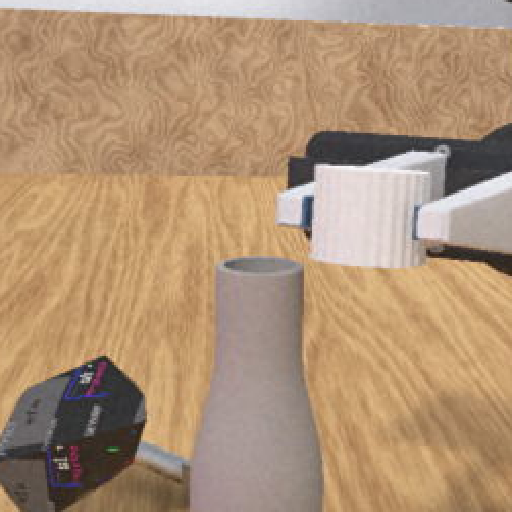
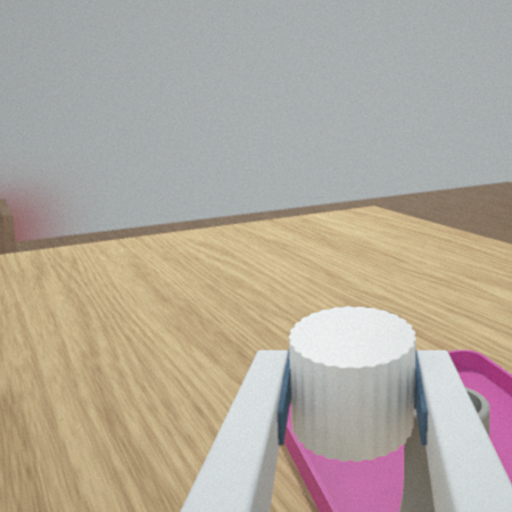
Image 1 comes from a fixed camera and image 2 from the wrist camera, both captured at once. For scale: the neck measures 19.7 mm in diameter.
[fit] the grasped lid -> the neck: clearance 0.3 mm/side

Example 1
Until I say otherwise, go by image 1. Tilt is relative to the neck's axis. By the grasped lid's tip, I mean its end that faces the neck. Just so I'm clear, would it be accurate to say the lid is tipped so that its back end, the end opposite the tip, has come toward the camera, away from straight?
No
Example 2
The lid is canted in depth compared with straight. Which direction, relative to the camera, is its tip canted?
Toward the camera
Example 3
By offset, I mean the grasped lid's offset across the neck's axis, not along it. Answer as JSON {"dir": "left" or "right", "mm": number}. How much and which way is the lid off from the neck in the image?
{"dir": "right", "mm": 24.2}
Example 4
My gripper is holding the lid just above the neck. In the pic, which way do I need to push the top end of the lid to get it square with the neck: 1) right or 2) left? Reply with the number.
2
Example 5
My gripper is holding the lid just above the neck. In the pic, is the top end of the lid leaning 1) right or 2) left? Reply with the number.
1
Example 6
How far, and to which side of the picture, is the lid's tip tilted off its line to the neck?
2° to the left
